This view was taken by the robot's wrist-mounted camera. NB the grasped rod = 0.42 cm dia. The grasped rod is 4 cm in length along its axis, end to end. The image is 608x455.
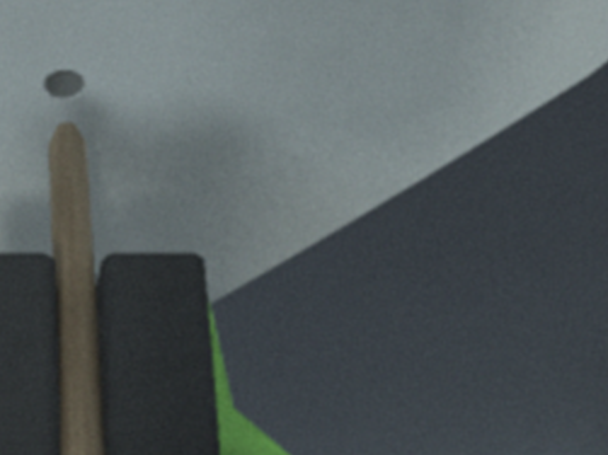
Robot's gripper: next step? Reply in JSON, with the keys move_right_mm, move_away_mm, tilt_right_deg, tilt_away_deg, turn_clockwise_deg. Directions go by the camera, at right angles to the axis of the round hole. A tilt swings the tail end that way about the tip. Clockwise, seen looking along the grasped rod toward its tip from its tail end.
{"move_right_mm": 0.0, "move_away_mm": -0.1, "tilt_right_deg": 0, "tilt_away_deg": 0, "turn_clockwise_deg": 0}

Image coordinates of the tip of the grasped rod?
(66, 128)

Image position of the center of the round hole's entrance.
(64, 85)

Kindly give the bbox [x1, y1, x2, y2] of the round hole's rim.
[44, 70, 84, 99]

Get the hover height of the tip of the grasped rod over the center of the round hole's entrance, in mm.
7 mm

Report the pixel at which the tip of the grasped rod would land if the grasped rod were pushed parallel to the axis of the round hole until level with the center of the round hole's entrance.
(64, 86)
